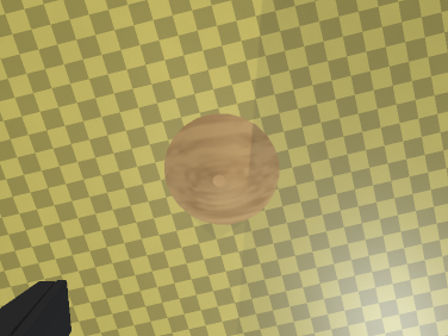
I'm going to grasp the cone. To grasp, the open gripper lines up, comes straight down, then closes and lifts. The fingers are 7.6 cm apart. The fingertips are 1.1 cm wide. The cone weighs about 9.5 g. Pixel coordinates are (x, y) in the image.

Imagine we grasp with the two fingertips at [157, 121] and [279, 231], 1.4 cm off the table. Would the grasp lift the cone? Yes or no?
No
